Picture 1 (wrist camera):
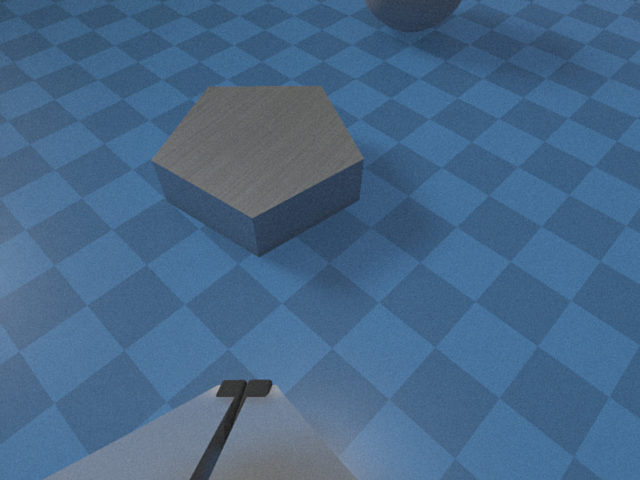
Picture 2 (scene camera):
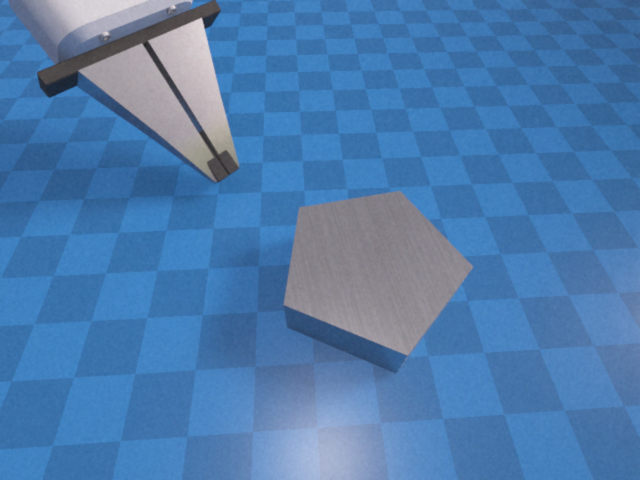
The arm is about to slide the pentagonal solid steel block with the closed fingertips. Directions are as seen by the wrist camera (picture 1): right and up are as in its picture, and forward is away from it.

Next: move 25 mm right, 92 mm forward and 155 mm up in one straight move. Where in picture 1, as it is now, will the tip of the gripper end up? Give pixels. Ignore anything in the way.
(326, 18)

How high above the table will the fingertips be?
30 mm

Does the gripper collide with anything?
Yes
